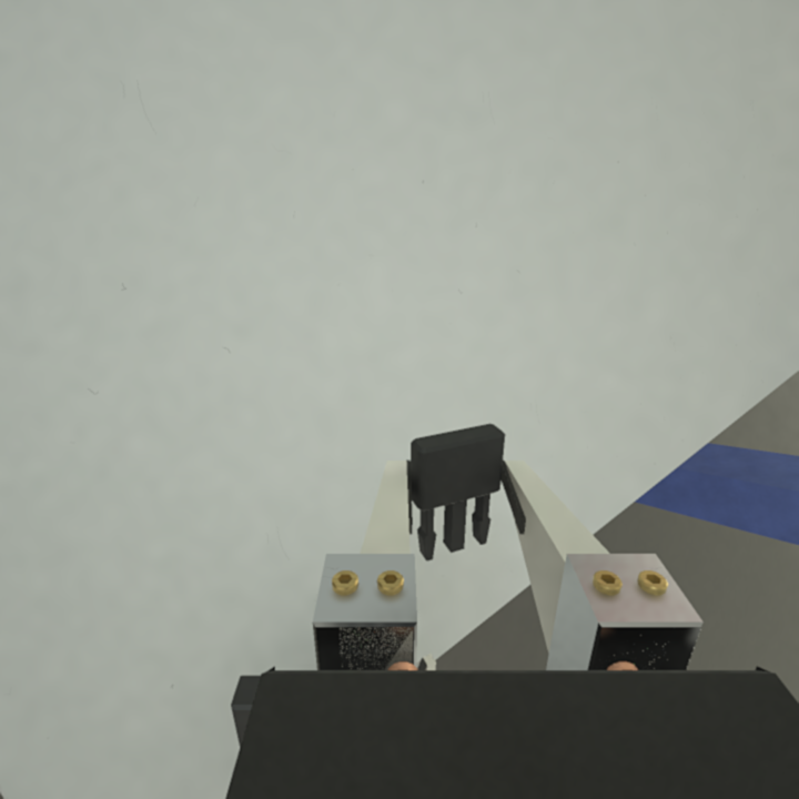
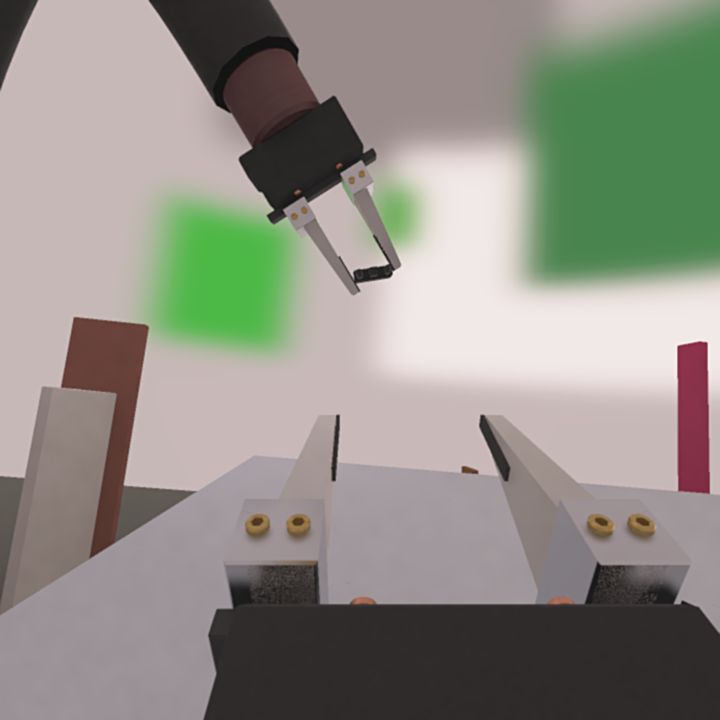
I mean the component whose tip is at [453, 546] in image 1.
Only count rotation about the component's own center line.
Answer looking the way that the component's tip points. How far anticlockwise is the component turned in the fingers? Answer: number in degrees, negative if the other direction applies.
+22
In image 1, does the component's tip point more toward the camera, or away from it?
Away
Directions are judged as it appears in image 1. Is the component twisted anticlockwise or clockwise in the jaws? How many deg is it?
Anticlockwise, 22°
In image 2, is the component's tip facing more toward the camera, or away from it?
Toward
